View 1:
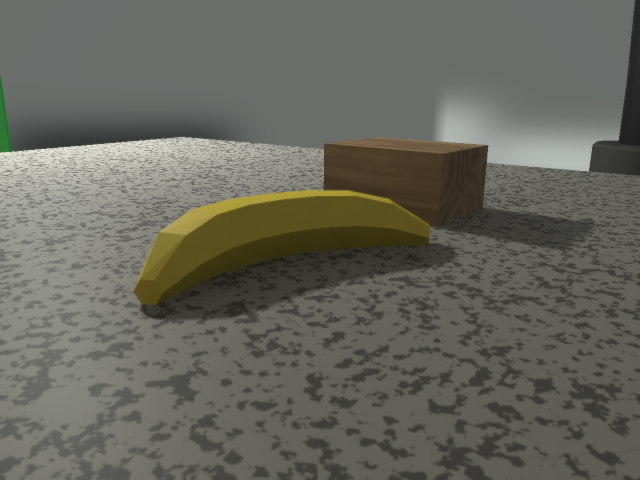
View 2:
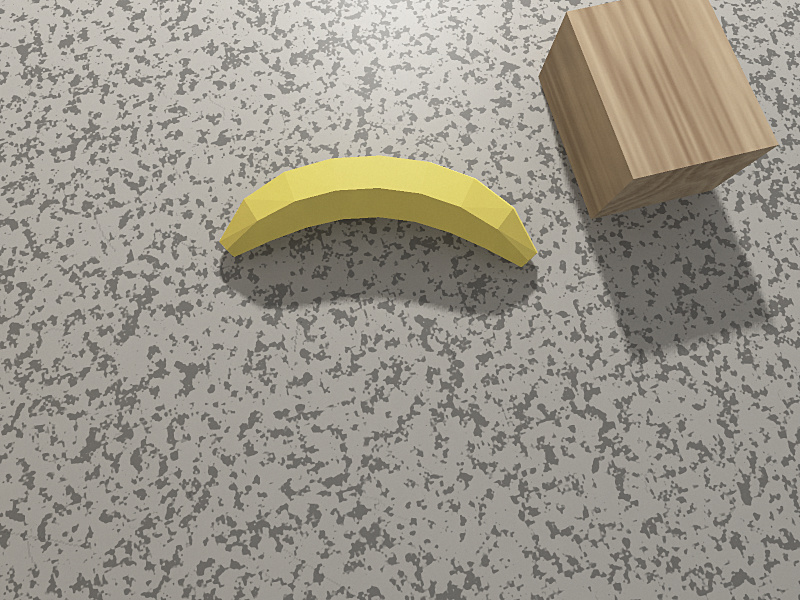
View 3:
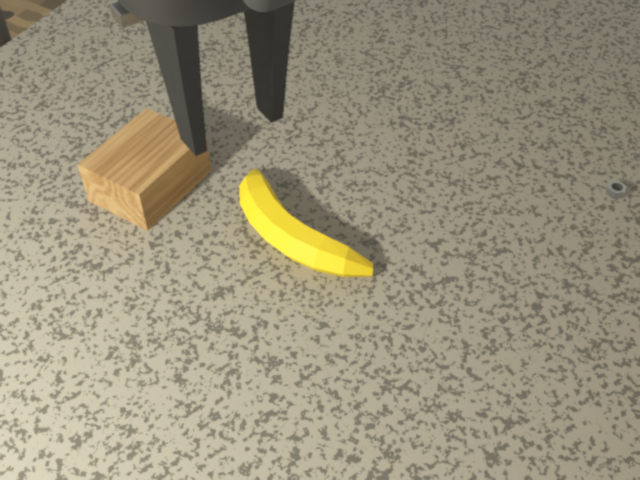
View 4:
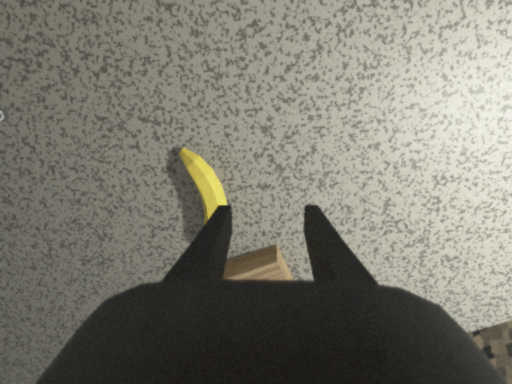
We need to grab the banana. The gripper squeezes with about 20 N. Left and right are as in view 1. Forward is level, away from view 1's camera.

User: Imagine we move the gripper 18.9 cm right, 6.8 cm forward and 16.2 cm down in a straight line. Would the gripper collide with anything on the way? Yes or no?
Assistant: Yes
